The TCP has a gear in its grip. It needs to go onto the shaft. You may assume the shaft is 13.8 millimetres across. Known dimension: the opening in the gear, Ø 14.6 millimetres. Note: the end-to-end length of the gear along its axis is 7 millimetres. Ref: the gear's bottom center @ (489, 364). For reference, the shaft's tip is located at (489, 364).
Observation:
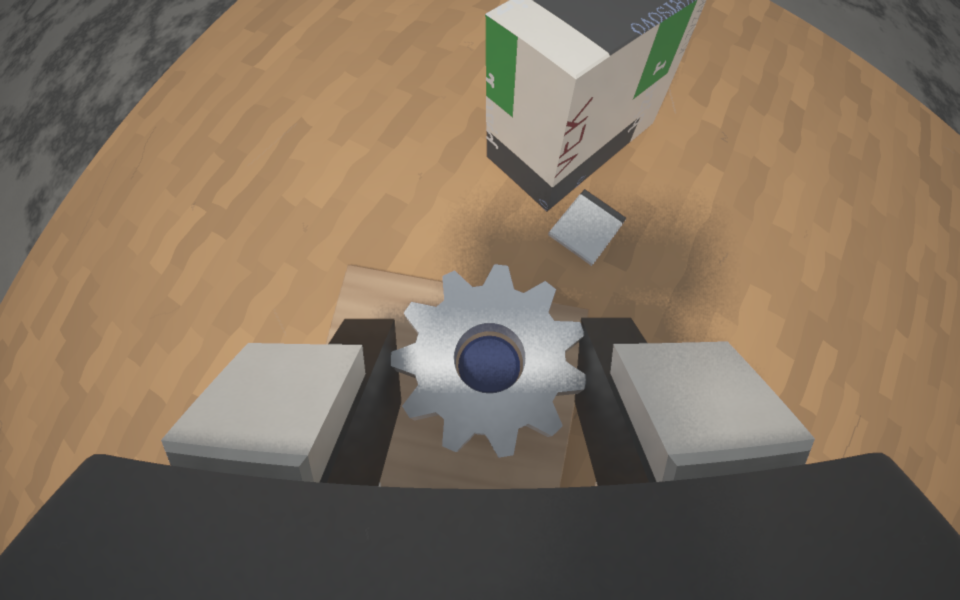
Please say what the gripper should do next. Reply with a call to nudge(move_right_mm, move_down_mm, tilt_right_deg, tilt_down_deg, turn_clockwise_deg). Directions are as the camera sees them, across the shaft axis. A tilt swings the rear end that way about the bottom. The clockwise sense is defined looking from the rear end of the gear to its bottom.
nudge(-0.1, -0.2, 0, 0, 0)
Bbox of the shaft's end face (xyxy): [462, 339, 515, 391]
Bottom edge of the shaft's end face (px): (489, 391)
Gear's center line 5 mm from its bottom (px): (489, 359)
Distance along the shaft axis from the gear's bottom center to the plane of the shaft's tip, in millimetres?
Hard to tell when looking along the axis: roughly 0 to 4 mm. A side view would help.
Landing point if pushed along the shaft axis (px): (489, 365)
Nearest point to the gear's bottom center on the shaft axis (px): (489, 363)
